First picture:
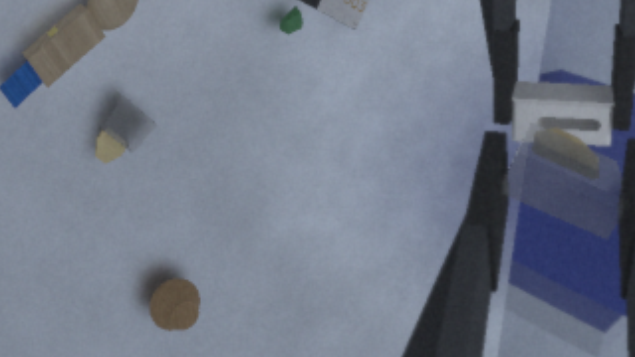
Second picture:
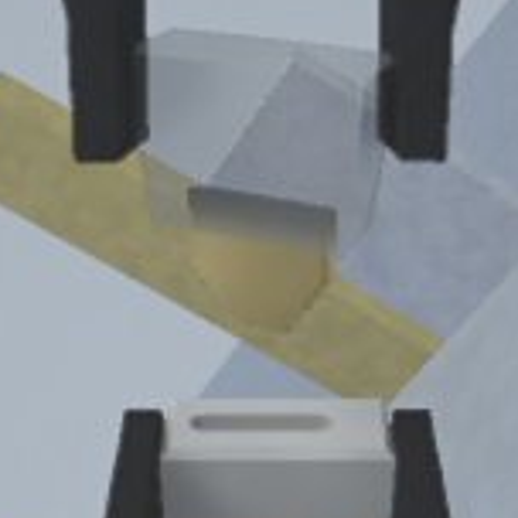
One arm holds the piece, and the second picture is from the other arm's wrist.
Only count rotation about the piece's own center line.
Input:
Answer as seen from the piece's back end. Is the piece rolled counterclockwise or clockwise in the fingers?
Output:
clockwise
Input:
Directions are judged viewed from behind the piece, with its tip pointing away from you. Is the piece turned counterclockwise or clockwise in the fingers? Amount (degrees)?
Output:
23.9° clockwise
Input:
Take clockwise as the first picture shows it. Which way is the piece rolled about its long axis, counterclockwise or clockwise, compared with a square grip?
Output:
clockwise
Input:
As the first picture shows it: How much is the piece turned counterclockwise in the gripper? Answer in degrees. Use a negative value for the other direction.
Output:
-23.9
